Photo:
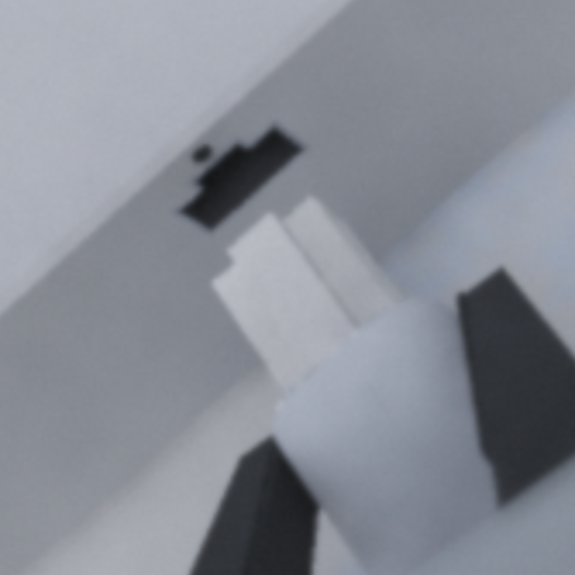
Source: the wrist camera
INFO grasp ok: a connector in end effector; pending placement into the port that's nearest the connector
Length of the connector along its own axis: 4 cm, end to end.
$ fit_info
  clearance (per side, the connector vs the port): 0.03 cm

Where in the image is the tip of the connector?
x=278, y=250
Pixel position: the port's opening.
x=242, y=179
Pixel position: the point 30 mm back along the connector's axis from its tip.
x=464, y=509
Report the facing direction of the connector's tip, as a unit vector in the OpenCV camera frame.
[-0.54, -0.67, 0.51]
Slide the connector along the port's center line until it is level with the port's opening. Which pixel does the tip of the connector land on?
x=206, y=155
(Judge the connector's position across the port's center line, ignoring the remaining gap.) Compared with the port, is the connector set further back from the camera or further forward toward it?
Further forward
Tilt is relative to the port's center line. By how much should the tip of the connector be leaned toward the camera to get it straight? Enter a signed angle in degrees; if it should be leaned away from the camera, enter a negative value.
7°
